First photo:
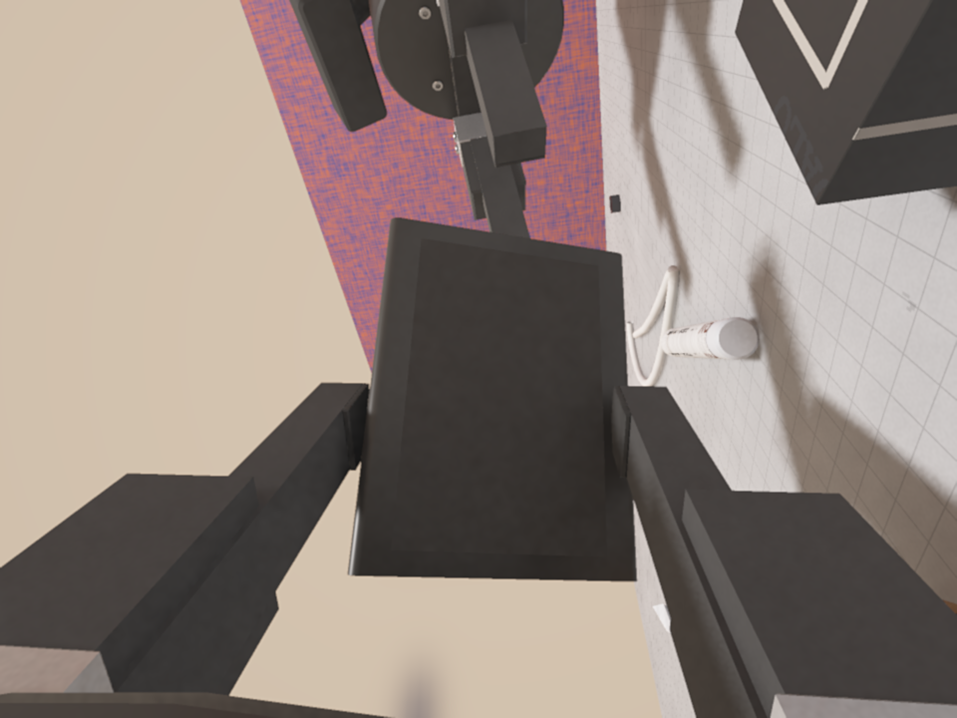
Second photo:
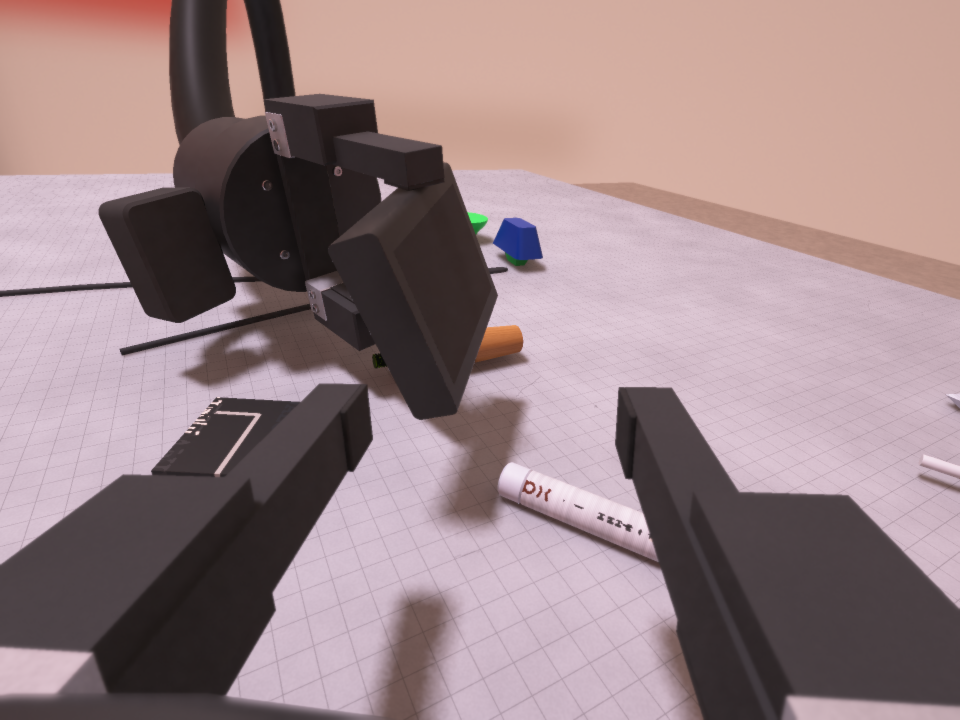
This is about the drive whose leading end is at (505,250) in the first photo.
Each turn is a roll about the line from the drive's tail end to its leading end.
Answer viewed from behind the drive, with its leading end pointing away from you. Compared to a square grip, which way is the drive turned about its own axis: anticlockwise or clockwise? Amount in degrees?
Clockwise, 17.7°

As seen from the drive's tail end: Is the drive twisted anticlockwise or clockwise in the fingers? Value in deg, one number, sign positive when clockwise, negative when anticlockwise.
17.7
